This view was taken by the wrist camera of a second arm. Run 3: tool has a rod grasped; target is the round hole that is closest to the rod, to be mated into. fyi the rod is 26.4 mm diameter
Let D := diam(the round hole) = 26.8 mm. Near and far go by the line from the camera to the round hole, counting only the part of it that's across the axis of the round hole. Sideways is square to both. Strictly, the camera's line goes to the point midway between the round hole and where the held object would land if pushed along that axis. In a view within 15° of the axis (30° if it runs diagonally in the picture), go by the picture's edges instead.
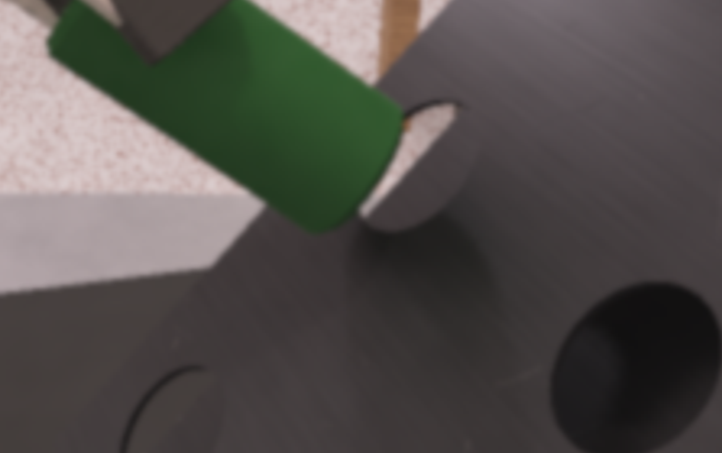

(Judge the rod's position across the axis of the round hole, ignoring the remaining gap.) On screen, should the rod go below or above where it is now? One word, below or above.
above

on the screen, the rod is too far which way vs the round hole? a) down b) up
a

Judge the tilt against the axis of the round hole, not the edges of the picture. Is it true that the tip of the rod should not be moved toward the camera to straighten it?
Yes

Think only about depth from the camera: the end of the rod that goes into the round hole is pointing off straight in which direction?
Toward the camera

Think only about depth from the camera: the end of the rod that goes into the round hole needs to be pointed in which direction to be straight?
Away from the camera
